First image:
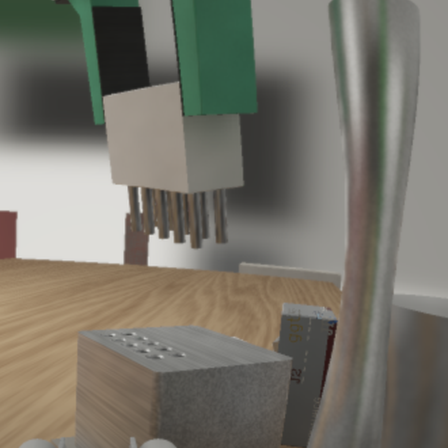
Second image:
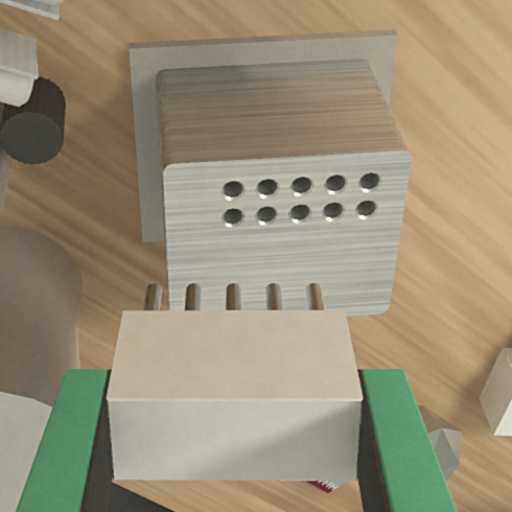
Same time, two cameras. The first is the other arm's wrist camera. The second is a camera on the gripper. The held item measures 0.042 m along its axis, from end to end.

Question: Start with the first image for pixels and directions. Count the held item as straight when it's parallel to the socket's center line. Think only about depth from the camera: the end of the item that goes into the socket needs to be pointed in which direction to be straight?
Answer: Toward the camera
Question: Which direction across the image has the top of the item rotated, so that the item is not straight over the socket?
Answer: Left
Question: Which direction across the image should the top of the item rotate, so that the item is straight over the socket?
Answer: Right
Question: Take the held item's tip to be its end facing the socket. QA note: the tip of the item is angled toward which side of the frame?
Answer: Right
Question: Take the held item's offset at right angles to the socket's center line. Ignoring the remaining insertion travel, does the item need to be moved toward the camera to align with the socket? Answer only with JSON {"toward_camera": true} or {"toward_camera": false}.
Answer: {"toward_camera": false}
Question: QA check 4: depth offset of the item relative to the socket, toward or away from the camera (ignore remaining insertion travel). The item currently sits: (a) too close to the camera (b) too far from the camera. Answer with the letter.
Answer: a
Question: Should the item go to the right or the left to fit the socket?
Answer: It should go to the left.
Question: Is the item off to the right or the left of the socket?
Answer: It's off to the right.
